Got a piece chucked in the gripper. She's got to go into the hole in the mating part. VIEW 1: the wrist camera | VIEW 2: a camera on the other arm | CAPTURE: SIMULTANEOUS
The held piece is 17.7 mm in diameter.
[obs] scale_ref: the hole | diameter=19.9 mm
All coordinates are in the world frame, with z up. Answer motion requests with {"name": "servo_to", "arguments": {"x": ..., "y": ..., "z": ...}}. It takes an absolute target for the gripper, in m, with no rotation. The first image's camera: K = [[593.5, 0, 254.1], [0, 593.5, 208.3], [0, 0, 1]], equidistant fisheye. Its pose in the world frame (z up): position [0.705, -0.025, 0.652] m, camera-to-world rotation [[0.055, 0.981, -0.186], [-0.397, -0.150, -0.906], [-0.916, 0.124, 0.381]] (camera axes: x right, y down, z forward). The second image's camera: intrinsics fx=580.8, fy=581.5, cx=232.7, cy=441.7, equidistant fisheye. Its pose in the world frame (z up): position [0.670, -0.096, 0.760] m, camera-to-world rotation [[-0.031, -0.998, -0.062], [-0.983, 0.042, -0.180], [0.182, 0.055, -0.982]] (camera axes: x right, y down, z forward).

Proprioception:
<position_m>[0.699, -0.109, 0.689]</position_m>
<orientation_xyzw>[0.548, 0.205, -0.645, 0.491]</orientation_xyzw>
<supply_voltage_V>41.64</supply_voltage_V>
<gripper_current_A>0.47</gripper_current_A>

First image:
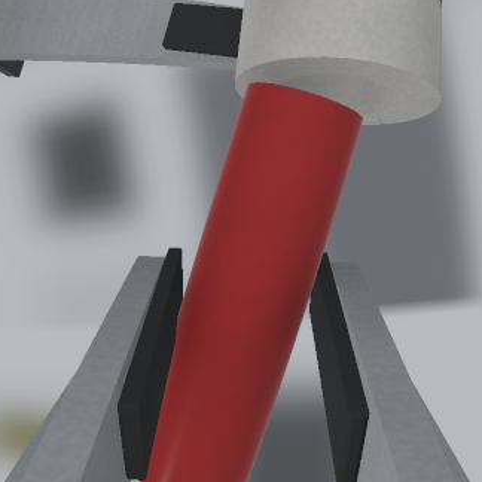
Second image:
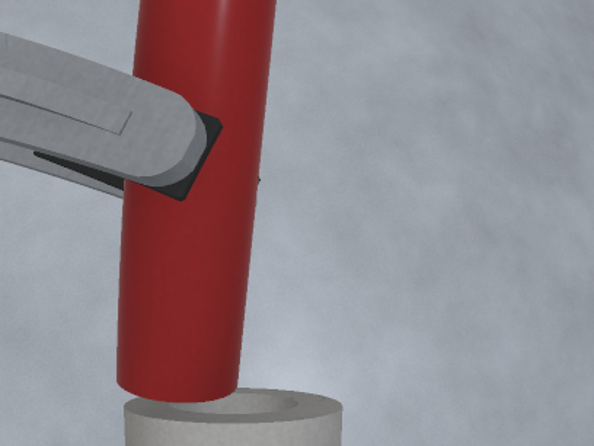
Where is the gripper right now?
[0.699, -0.109, 0.689]
